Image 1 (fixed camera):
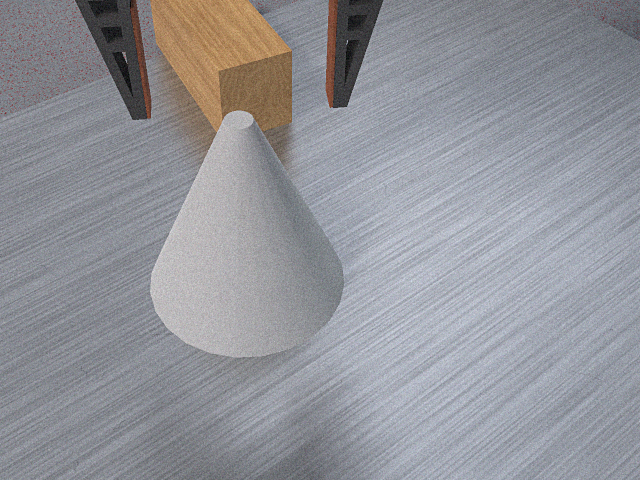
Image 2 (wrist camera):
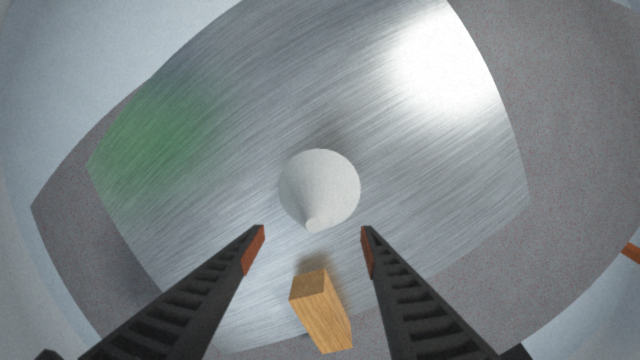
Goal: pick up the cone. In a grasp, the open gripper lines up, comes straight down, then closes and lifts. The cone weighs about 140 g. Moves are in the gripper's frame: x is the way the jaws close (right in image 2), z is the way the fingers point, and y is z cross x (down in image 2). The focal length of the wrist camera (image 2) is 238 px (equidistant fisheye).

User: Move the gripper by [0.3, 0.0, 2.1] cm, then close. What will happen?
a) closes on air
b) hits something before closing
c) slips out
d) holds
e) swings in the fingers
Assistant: d

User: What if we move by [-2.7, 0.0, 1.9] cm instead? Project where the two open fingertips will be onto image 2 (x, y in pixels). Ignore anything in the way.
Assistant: [235, 219] and [318, 221]

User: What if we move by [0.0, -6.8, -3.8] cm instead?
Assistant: [232, 121] and [378, 118]

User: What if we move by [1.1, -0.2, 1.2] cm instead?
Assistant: [284, 222] and [374, 223]

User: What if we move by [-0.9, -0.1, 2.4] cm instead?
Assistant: [260, 216] and [343, 217]
